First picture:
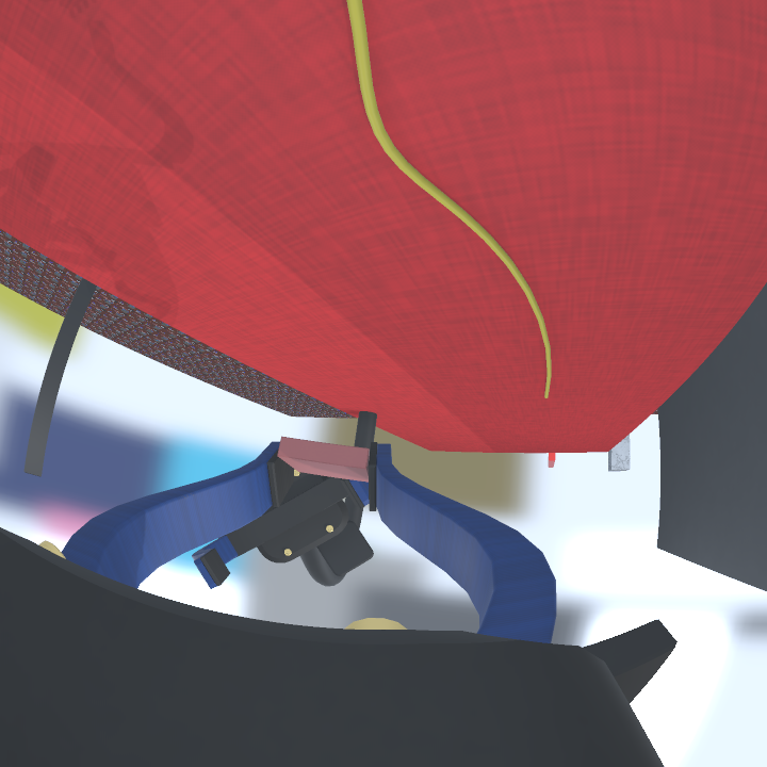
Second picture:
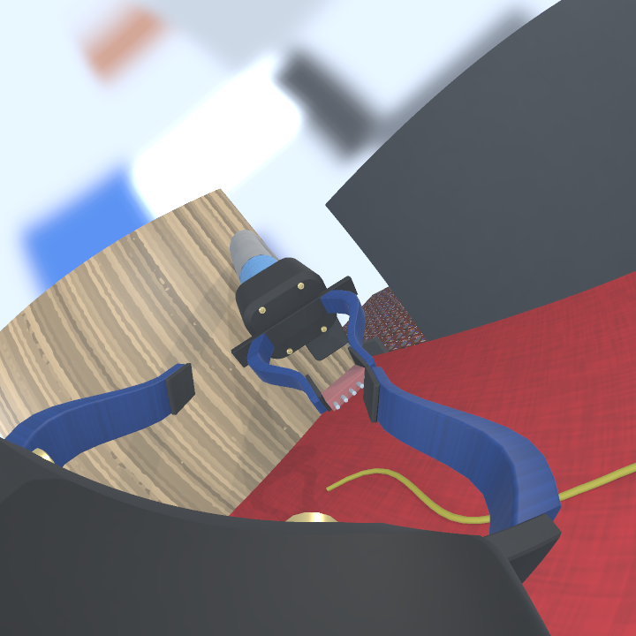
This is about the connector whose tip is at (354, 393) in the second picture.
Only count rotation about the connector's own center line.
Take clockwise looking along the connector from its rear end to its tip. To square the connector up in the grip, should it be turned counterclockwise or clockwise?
Counterclockwise
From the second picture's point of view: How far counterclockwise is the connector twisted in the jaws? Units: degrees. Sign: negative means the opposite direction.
7
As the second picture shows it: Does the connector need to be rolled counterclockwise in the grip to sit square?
No
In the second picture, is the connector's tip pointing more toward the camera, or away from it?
Toward
